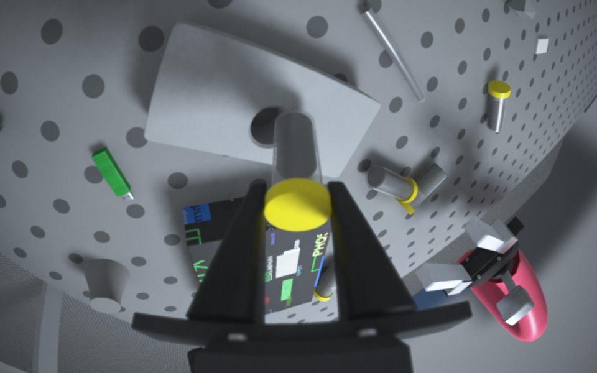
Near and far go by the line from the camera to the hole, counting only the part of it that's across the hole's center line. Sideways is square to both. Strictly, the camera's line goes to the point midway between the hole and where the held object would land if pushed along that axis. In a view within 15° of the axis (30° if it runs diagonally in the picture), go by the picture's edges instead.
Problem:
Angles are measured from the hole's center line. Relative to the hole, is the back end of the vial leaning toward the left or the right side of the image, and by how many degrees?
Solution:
Toward the left side, 21.2 degrees

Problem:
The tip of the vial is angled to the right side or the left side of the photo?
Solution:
It is angled to the right side.

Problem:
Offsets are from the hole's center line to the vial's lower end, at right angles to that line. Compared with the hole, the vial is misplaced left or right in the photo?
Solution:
Right
